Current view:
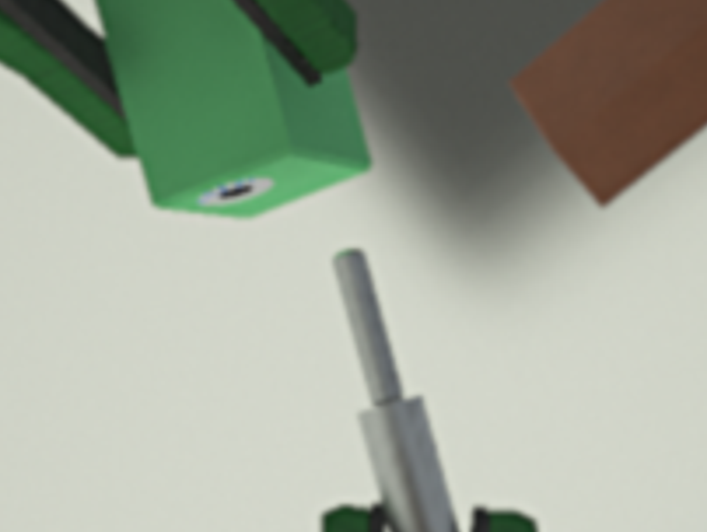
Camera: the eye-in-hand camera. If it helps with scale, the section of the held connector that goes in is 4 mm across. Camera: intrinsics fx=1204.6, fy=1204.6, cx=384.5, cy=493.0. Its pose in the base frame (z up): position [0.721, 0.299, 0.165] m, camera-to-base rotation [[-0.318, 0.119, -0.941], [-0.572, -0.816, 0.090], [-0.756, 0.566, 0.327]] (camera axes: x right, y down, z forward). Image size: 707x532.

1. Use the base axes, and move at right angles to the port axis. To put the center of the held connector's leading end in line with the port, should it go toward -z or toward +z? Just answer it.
+z
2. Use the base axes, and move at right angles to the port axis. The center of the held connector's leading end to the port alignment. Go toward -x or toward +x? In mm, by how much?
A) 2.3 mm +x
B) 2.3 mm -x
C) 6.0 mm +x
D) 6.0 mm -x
A
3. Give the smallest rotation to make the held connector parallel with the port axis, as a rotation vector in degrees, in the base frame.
[0, 0, 0]
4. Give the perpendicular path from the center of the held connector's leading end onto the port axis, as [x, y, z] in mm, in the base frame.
[2.3, 3.6, 9.5]
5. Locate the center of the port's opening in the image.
(236, 191)
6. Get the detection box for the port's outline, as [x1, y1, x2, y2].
[218, 185, 253, 198]
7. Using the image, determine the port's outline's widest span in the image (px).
37
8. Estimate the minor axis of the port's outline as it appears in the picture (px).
9
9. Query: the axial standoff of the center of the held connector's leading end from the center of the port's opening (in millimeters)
10.1
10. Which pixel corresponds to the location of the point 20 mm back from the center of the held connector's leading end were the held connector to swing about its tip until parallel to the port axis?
(394, 421)
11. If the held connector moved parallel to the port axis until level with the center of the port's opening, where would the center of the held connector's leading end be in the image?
(323, 164)
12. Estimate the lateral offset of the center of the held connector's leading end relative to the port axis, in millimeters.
10.5
